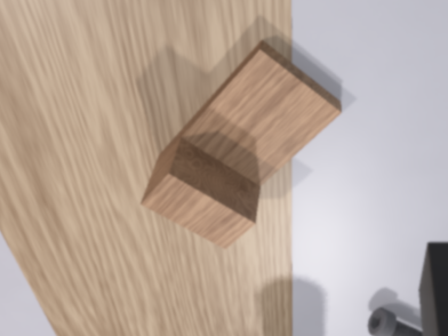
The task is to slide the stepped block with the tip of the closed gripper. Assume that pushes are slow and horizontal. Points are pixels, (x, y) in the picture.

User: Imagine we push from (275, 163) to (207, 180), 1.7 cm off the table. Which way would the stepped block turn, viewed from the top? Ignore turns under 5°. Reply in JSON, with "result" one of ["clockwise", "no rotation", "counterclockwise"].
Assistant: {"result": "clockwise"}
